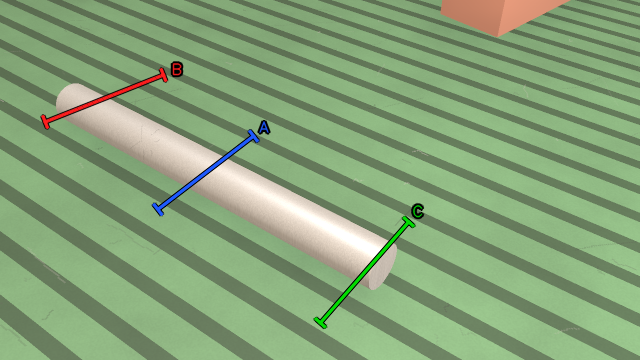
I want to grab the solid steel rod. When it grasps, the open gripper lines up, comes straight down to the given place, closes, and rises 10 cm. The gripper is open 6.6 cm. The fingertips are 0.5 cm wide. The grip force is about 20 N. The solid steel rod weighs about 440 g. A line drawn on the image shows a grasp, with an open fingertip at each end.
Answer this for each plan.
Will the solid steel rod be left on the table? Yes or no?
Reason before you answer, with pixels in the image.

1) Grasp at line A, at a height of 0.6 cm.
Open fingertips: (157, 209) and (253, 136)
Way in: clear.
The fingers overlap it by 1.3 cm from their tips.
Width at the pads: 1.9 cm
Once gripped, the pads press on it head-on.
Weight: about 440 g
Center of mass: (205, 172), 0.3 cm horizontally from the middle of where it's gripped
The pads can hold that.
Answer: No
